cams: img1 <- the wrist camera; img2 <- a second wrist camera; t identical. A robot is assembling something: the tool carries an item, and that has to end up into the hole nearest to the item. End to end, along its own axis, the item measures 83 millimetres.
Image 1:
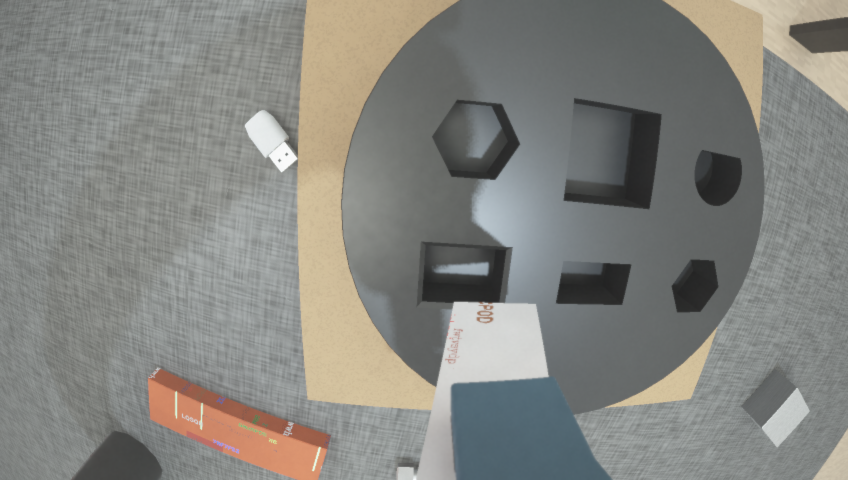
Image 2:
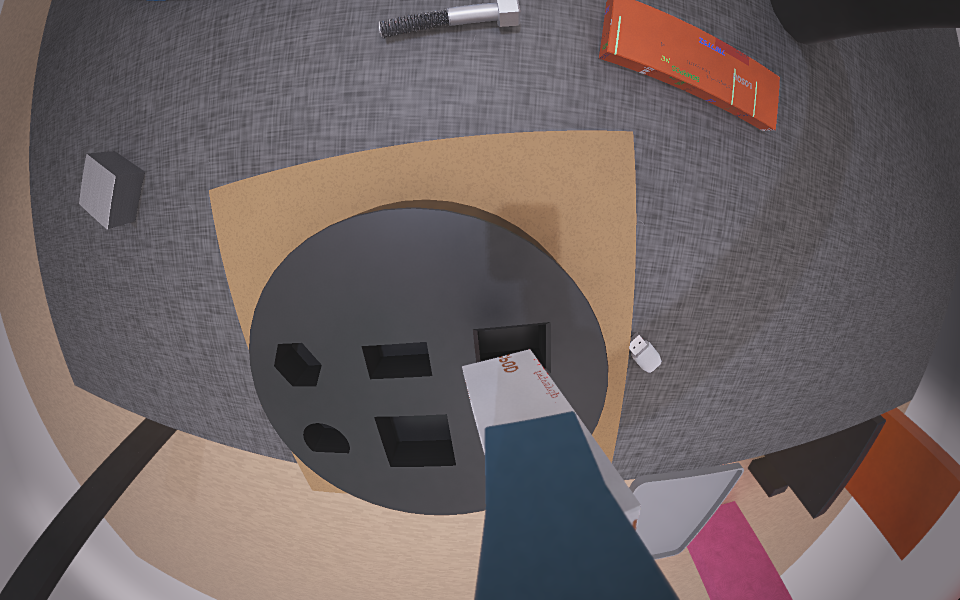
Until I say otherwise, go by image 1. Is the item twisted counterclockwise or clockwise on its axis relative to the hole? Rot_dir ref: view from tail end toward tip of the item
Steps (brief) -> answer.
Across its tip, its midline runs from (455, 325) to (531, 327)
Matched to the hole, that would run from (456, 322) to (531, 330)
So it's rolled about 5° counterclockwise
So: counterclockwise

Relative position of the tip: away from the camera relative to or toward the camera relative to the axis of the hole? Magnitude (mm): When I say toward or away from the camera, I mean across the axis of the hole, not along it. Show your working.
Image 1: tip at (493, 326), hole at (464, 278)
Image 2: tip at (500, 378), hole at (513, 352)
Let g be the gap along the axis, d the offset away from image 1's camera, and s the offset to the right in image 1
s ≈ 5.5 mm
In image 1 it looks 18.7 mm out along the axis: 0.38 g + 0.93 d - 0.04 s = 18.7
In image 2 it looks 8.9 mm out along the axis: 0.49 g - 0.85 d + 0.2 s = 8.9
Solving: g = 30.0 mm, d = 8.1 mm
So: 8.1 mm away

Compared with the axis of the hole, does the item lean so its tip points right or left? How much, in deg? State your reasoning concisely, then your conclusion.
Tip at (493, 326)
20 mm back along its center line: (493, 360)
If it were straight, that would be at (503, 357)
The difference has a component of 11.0 px left
At about 3.35 px/mm, that's 11.0 / 3.35 = 3.3 mm
Its tail end leans asin(3.3 / 20) = 9° that way, so its tip points right
So: 9° right
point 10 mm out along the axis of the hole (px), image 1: (466, 287)
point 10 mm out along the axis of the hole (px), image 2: (515, 363)
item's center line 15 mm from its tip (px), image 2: (508, 397)
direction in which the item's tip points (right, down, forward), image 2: [-0.15, -0.26, 0.95]
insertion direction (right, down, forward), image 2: [0.00, -0.34, 0.94]
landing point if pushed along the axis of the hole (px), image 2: (495, 343)
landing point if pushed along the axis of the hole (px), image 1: (482, 292)

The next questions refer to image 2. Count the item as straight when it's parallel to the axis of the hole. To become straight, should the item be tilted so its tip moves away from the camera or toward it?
It should be tilted so its tip moves toward the camera.
